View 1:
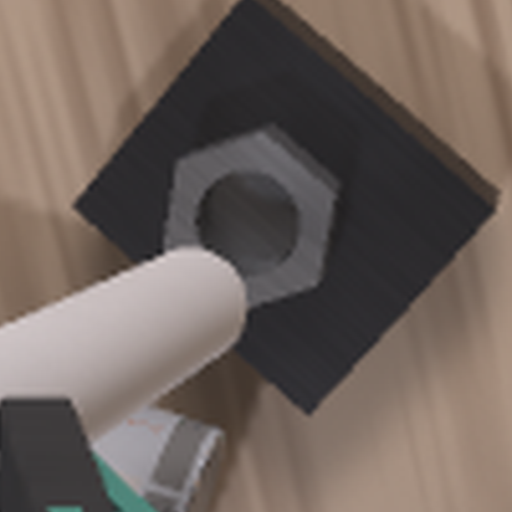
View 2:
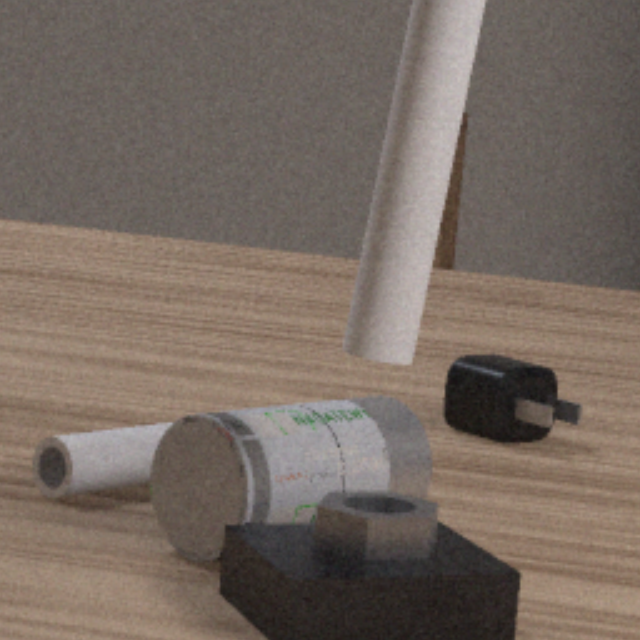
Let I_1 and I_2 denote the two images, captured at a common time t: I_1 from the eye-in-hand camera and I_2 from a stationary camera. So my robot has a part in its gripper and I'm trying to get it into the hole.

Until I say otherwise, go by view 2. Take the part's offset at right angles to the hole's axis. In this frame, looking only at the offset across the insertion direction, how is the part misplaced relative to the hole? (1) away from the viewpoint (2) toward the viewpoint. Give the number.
1

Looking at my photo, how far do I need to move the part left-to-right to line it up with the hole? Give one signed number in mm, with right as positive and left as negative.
+3 mm

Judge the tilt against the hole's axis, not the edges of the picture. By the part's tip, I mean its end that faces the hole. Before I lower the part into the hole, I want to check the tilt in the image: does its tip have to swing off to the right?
Yes
